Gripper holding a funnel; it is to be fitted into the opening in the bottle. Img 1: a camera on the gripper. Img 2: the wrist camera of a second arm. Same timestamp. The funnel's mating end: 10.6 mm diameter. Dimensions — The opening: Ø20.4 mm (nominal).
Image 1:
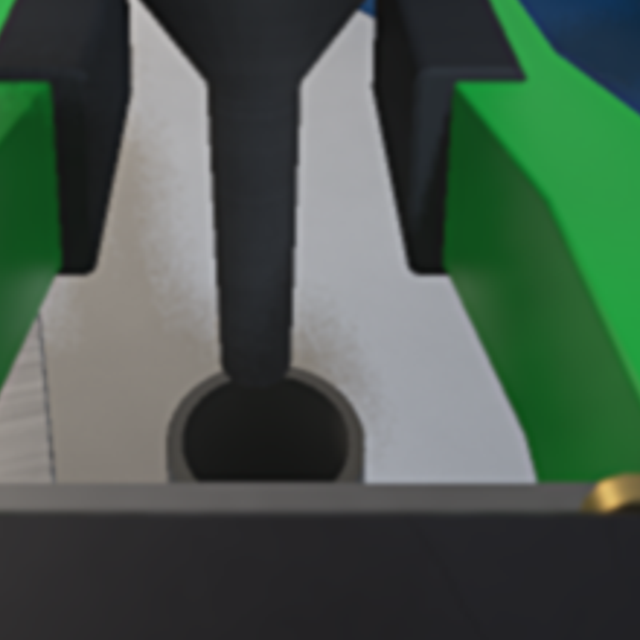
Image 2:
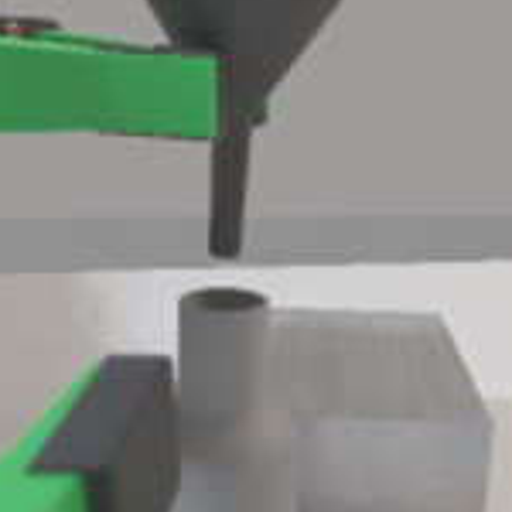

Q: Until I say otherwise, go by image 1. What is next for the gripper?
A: It's lined up and straight, so push it straight in.
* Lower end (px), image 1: [255, 360]
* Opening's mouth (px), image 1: [265, 437]
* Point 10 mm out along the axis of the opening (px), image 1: [265, 369]
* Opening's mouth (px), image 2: [224, 299]
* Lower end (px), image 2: [224, 254]
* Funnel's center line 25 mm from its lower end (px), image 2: [230, 160]
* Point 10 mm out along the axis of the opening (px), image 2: [225, 263]
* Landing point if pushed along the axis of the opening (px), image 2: [223, 298]
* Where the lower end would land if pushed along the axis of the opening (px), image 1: [255, 442]
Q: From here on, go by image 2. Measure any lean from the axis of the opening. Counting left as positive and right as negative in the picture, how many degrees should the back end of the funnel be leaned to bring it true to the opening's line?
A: 2°
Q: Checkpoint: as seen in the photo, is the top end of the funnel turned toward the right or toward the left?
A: right
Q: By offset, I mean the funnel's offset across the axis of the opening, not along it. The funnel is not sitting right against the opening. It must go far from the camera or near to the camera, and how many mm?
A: Near to the camera, by 1.3 mm.
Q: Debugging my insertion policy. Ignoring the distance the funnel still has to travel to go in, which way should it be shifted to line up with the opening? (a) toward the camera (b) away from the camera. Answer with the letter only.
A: a
